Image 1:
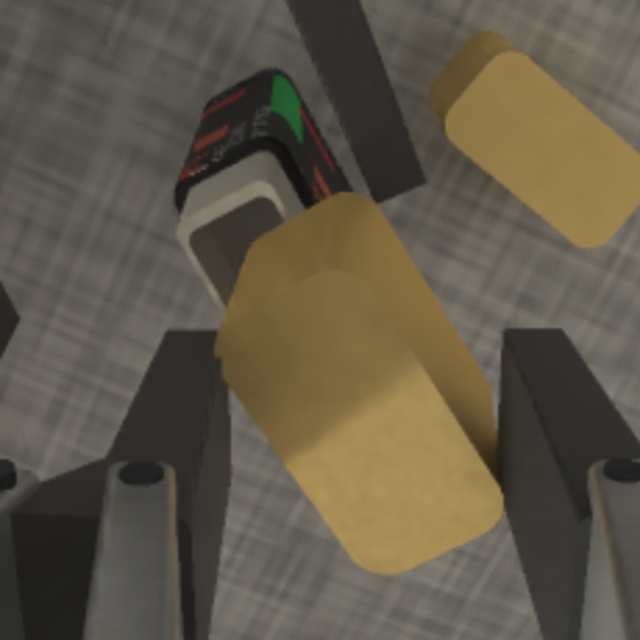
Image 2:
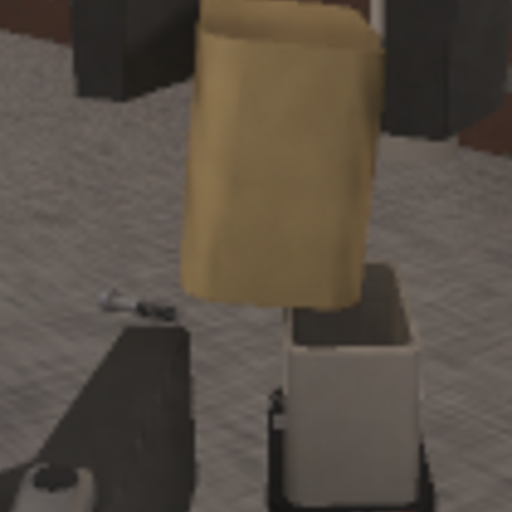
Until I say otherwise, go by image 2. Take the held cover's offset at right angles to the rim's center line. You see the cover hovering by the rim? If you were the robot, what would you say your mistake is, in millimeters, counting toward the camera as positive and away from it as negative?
-10 mm
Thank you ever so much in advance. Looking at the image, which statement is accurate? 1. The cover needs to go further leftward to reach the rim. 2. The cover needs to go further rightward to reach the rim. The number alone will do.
2
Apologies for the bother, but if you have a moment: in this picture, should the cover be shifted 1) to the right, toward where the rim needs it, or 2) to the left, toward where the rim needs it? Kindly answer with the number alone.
1
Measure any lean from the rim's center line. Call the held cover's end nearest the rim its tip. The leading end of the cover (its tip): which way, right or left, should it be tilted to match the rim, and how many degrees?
Right, 6°
